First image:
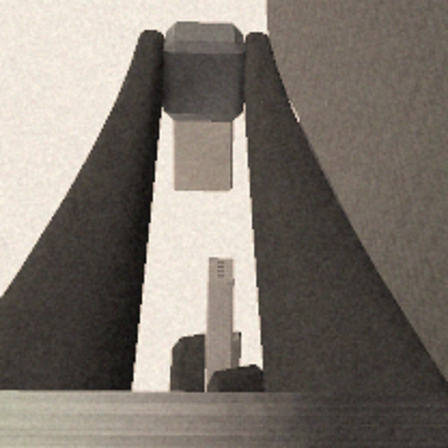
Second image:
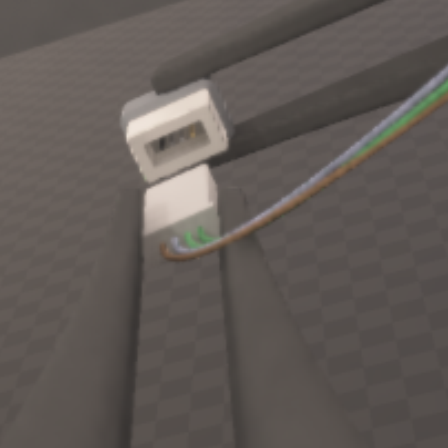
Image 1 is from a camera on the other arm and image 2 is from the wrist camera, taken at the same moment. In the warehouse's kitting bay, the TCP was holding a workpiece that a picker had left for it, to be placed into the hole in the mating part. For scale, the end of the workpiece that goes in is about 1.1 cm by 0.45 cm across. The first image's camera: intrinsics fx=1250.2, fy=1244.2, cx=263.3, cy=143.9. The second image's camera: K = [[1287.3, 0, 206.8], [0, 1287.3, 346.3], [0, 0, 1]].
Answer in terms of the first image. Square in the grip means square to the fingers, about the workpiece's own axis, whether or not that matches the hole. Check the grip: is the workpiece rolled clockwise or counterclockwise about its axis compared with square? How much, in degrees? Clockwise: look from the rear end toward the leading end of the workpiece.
Counterclockwise, 24 degrees
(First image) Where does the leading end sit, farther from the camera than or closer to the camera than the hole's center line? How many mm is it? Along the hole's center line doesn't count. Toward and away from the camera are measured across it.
Farther, 0.8 mm
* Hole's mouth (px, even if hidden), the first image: (202, 176)
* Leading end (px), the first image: (220, 269)
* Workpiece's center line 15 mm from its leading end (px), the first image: (218, 350)
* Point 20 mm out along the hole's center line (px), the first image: (200, 290)
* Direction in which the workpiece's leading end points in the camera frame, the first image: [0.03, -0.96, -0.28]
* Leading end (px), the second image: (181, 188)
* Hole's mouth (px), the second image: (177, 144)
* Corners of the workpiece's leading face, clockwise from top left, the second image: (145, 190), (205, 162), (217, 186), (156, 213)
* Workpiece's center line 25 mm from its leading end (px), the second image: (181, 235)
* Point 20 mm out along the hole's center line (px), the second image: (177, 174)
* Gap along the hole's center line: 16.4 mm
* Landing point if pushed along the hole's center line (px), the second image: (180, 162)
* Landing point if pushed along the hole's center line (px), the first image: (222, 175)
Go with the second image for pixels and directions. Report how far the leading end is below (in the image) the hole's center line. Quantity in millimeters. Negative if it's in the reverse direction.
3.4
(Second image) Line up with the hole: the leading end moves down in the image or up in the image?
Up
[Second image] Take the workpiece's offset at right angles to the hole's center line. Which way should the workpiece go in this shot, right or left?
It should go left.
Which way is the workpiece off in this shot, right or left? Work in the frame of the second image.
It's off to the right.
